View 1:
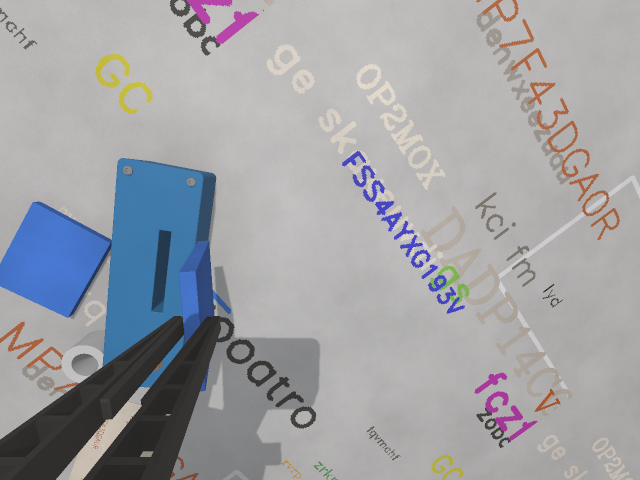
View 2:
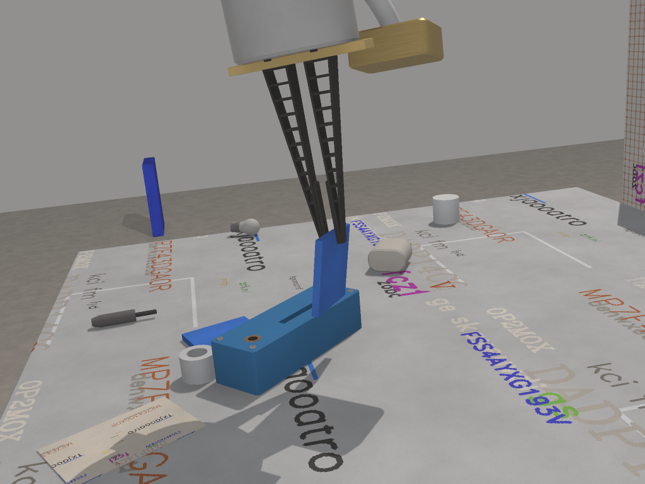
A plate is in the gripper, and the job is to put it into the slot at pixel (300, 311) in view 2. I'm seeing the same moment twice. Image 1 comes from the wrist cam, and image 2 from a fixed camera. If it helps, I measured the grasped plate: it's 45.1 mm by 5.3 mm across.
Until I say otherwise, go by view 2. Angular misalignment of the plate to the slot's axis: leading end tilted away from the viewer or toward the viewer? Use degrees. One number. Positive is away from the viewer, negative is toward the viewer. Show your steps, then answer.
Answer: If it were straight, the plate would be seen about 68° from end-on
It's seen about 65° from end-on
Its tail end leans 68 - 65 = 3° toward the viewer, so its leading end points away from the viewer
Answer: 3

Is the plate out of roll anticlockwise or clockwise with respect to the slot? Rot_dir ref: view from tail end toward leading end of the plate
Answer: anticlockwise

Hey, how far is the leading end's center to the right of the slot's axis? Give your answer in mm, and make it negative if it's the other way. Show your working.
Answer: Leading end at (328, 305), slot at (300, 311)
Gap along the axis ≈ 9.0 mm
Pushed straight in, it lands at (329, 316)
Its miss has a component of 28.3 px to the right
Scale that way ≈ 1.38 px/mm
Offset = 28.3 / 1.38 = 20.5 mm
Answer: 20.5

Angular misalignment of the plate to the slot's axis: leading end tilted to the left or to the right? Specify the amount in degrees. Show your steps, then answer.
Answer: Leading end at (328, 305)
50 mm back along its center line: (332, 238)
If it were straight, that would be at (323, 237)
The difference has a component of 9.5 px to the right
At about 1.45 px/mm, that's 9.5 / 1.45 = 6.6 mm
Its tail end leans asin(6.6 / 50) = 8° that way, so its leading end points to the left
Answer: left, 8 degrees

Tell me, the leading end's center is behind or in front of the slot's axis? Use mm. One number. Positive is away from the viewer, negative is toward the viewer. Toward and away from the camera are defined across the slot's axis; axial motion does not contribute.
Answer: -15.5

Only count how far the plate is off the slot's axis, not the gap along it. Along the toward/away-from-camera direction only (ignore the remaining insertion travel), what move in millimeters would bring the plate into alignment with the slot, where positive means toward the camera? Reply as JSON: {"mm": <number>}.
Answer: {"mm": -15.5}
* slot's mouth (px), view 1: (160, 272)
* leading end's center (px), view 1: (206, 283)
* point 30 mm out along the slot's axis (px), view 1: (134, 293)
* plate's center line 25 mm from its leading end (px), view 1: (201, 301)
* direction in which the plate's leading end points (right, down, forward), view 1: [-0.26, -0.19, 0.95]
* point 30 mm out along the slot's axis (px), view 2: (297, 272)
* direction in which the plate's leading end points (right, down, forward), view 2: [-0.05, 0.94, 0.34]
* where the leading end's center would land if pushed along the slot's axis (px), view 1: (210, 278)

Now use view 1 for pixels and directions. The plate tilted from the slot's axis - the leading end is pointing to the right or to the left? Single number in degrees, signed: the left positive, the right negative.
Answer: 8

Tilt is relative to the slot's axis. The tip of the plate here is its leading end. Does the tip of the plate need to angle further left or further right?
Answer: Further right
